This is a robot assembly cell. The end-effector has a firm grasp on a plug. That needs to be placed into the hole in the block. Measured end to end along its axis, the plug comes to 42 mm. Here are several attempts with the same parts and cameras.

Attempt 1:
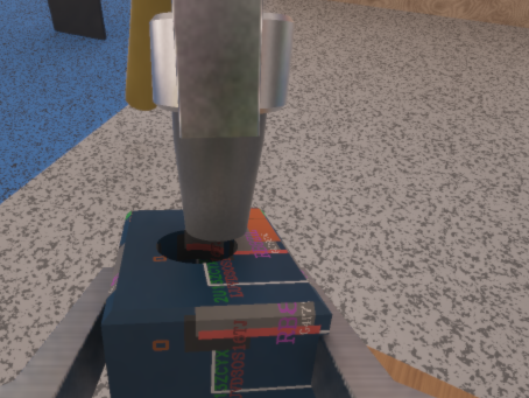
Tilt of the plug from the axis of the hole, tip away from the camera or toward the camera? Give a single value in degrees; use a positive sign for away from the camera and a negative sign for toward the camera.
1

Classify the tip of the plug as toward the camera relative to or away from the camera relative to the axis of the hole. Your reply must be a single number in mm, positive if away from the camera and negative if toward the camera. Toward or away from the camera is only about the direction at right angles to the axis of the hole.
1.0

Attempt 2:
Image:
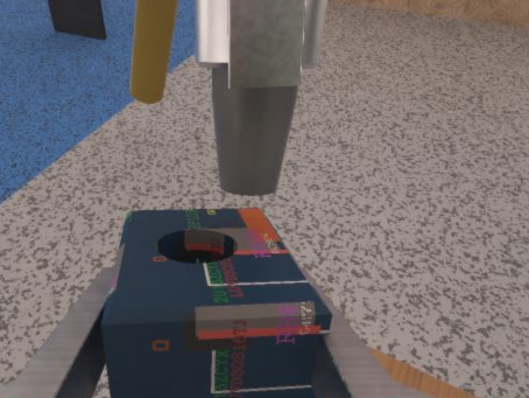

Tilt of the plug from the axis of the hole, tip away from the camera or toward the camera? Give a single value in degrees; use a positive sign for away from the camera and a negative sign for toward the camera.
0

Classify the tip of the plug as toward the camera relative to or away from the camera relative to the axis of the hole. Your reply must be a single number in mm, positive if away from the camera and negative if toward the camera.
12.1

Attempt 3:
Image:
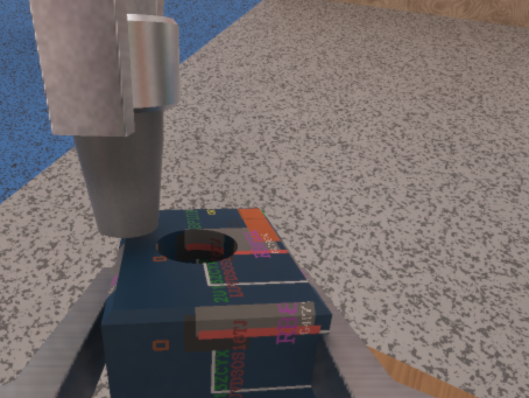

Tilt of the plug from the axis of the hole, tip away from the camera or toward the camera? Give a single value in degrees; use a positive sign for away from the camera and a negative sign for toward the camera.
1

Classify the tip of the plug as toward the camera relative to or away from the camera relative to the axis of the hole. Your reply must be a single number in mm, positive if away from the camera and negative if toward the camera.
4.8
